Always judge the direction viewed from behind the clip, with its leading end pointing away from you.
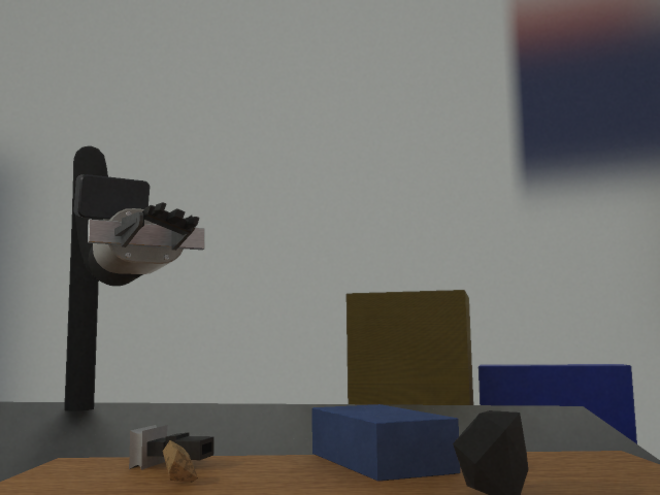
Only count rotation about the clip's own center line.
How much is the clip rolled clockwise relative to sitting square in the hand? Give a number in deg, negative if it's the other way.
-18
